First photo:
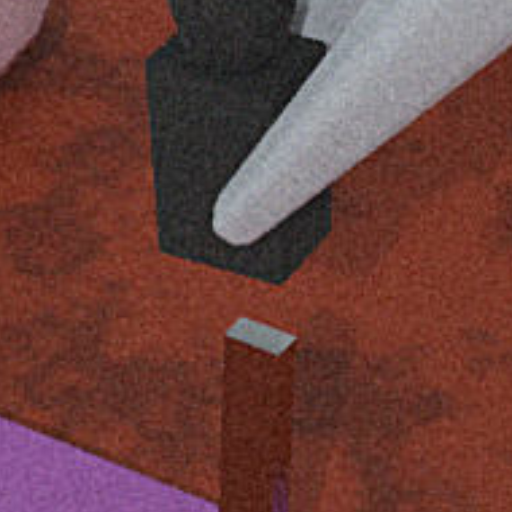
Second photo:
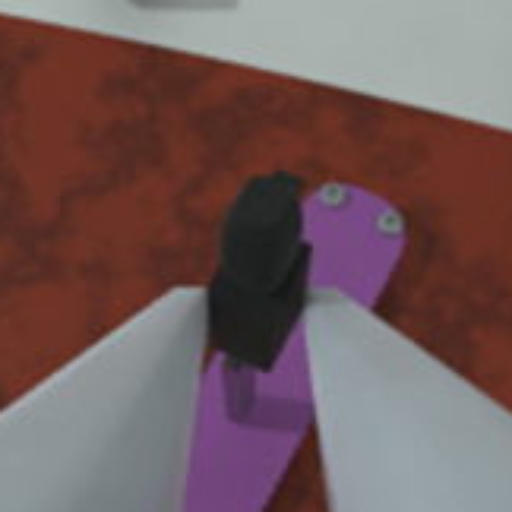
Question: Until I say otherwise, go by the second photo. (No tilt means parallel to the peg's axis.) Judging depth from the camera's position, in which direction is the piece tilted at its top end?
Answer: Away from the camera's position

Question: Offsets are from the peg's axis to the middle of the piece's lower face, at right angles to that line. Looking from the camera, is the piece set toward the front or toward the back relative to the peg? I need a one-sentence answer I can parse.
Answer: It is set toward the back.

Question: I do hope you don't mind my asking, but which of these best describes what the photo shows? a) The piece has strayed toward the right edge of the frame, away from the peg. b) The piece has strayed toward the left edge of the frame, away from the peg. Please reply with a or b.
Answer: a

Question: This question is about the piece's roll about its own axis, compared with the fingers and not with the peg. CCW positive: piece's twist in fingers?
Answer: -27°

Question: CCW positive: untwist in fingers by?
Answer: +27°

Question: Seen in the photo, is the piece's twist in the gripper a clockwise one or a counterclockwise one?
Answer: It's a clockwise twist.
